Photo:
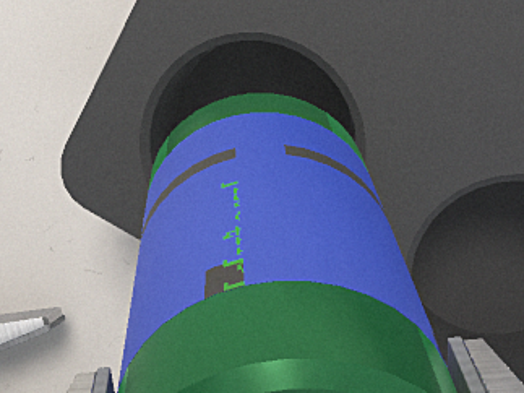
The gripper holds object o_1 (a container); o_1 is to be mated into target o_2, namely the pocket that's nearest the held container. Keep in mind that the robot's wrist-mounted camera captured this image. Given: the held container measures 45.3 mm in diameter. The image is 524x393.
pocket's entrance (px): (250, 145)
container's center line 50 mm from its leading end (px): (279, 379)
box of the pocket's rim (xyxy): [148, 41, 356, 250]
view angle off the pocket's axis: 13 deg
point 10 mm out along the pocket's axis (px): (245, 155)

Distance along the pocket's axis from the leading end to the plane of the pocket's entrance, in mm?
Unclear from nearly end-on: probably 3 to 21 mm. A look from the side would settle it.
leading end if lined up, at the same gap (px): (243, 159)
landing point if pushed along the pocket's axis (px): (263, 171)

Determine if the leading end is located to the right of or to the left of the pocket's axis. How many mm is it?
right, 3.0 mm

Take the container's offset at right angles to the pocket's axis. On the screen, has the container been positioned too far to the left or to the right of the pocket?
It has been positioned too far to the right.

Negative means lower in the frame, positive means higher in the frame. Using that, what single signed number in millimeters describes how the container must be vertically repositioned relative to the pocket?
+5.7 mm

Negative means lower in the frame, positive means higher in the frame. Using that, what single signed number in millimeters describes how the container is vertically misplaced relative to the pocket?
-5.7 mm

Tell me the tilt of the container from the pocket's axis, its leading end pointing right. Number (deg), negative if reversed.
-8

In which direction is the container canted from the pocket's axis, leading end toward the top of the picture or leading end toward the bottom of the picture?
up

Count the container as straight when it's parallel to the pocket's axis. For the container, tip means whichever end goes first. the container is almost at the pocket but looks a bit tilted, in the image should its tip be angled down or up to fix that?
its tip should be angled down.
